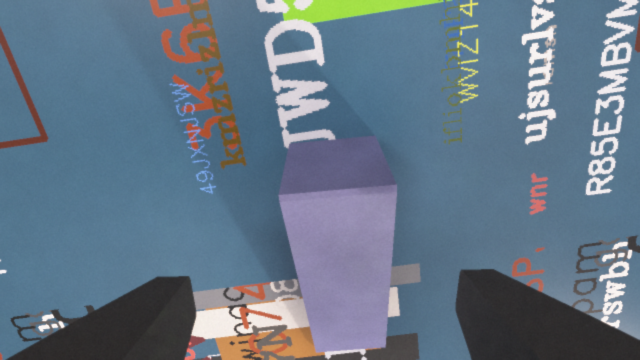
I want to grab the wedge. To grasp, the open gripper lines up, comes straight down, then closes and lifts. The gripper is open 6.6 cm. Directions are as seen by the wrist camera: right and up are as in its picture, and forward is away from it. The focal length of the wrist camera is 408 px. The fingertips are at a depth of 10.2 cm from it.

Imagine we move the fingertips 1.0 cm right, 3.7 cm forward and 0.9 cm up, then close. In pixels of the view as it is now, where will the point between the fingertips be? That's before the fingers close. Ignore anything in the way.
[352, 235]

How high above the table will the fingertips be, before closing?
2.0 cm

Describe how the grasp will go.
It's held firmly, and lifts cleanly.

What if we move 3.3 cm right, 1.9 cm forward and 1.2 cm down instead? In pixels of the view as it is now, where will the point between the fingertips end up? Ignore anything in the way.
[435, 315]
